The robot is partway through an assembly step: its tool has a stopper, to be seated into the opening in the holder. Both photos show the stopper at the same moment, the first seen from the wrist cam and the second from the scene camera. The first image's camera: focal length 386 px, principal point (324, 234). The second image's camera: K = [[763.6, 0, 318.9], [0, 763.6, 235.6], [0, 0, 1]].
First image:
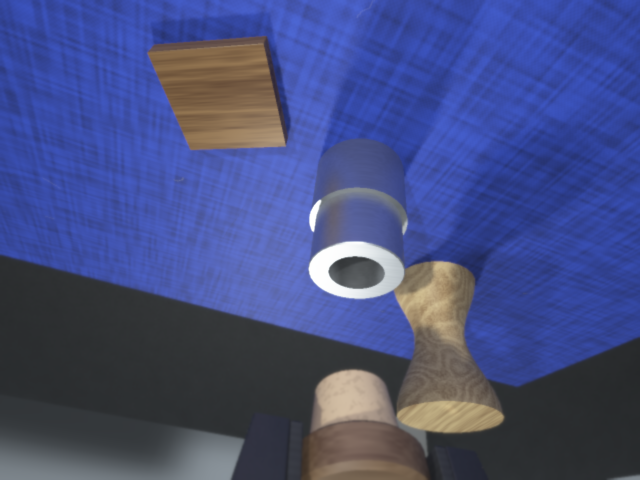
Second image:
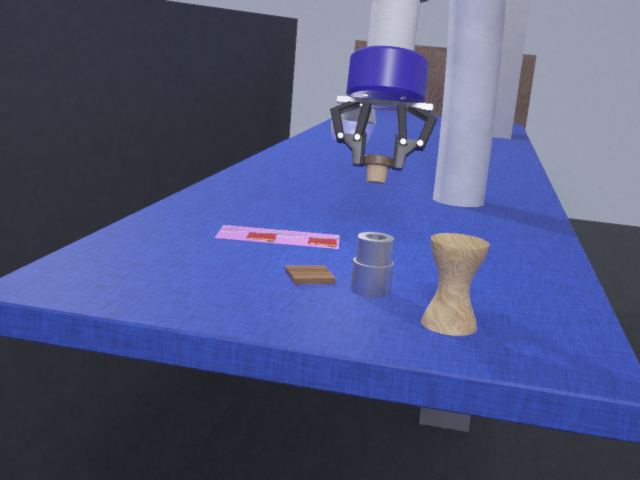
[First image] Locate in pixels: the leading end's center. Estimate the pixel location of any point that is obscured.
(351, 394)
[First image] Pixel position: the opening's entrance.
(356, 273)
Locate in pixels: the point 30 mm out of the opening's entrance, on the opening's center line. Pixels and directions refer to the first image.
(353, 358)
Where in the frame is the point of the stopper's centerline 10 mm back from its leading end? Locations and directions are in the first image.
(354, 436)
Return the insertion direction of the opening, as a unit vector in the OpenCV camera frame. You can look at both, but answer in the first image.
[0.08, -0.75, 0.65]
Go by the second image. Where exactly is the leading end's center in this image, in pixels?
(375, 182)
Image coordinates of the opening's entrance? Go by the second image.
(376, 236)
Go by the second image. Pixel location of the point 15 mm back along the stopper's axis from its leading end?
(377, 166)
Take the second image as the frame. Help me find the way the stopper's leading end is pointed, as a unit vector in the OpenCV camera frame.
[-0.12, 0.99, -0.07]
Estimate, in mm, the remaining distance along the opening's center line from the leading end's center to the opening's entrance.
46.2 mm
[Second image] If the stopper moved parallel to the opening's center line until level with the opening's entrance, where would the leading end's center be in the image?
(370, 231)
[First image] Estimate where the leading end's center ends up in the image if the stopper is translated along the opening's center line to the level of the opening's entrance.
(357, 240)
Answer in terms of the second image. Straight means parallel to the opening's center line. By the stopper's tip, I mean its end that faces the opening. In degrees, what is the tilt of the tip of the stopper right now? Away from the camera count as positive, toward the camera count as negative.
-19.1°
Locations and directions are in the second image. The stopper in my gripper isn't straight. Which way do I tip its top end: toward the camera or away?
Toward the camera.
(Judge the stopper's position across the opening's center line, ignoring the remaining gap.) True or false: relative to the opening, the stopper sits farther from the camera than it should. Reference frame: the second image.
True
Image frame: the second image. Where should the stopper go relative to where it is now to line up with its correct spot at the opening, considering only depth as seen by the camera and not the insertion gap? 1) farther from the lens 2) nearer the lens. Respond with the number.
2
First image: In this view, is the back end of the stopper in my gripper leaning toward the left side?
No
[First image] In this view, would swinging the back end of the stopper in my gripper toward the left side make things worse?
No
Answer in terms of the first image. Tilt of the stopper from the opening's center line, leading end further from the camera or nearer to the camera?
further
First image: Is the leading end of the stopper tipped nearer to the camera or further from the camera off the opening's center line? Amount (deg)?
18.2° further
